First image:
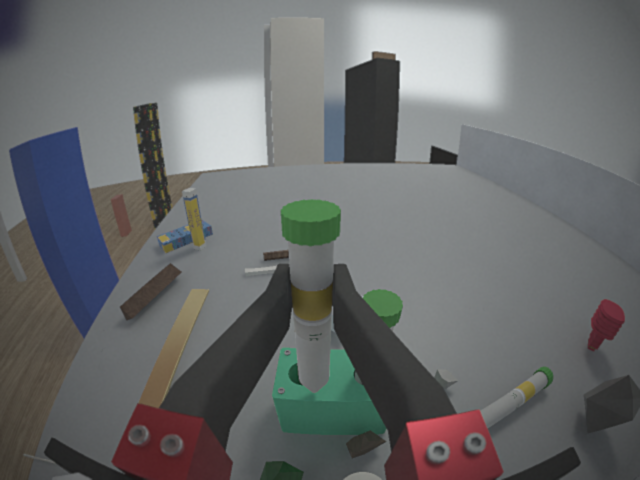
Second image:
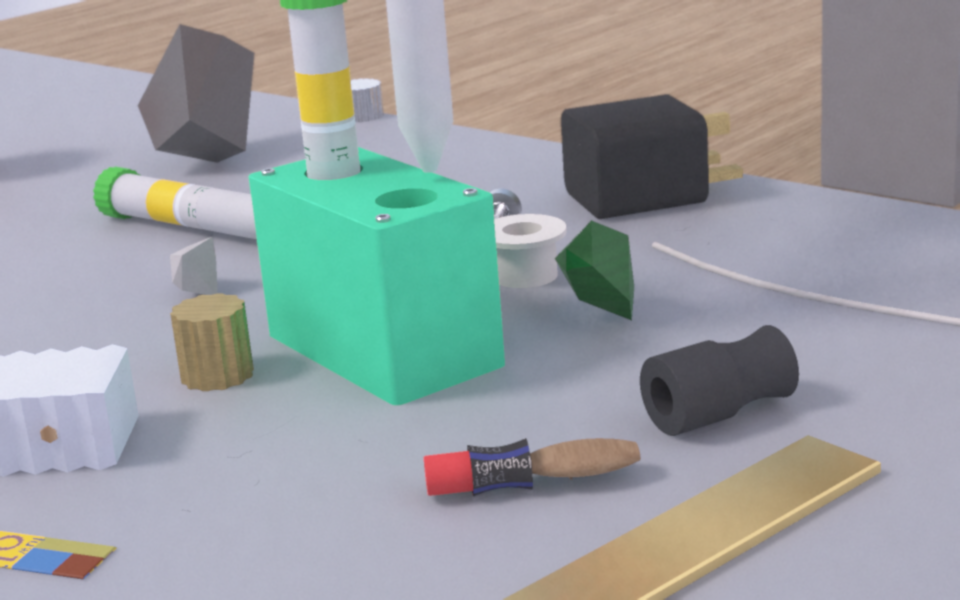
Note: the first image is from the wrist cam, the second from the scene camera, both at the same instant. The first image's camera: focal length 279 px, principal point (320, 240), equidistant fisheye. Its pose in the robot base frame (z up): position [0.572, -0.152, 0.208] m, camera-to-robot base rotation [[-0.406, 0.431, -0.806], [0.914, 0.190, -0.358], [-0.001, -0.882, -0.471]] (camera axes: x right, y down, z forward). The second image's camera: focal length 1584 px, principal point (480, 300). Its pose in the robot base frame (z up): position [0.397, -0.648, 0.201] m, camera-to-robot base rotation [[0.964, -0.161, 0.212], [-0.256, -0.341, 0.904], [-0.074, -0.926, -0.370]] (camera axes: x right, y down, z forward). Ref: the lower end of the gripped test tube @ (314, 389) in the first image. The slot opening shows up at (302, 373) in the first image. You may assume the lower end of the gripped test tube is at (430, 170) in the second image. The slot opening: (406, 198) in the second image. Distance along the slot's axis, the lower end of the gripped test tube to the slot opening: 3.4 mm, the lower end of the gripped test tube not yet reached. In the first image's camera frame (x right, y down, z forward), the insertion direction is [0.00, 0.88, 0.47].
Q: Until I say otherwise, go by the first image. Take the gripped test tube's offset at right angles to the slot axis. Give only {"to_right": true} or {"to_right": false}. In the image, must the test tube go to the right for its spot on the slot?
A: {"to_right": false}
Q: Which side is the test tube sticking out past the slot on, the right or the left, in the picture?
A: right
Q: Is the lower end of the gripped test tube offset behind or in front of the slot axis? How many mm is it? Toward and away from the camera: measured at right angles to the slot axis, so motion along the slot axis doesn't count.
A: 15 mm in front
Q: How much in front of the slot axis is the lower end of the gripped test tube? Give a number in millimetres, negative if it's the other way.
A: 15
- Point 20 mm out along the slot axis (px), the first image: (301, 354)
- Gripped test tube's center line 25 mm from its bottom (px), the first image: (313, 366)
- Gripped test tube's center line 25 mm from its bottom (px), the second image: (422, 90)
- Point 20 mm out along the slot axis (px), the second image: (400, 133)
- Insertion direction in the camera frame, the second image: [0.07, 0.93, 0.37]
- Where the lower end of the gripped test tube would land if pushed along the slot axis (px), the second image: (430, 181)
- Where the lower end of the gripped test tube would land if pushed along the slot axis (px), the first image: (314, 392)
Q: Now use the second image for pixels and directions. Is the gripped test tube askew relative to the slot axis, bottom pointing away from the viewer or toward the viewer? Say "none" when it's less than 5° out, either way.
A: none
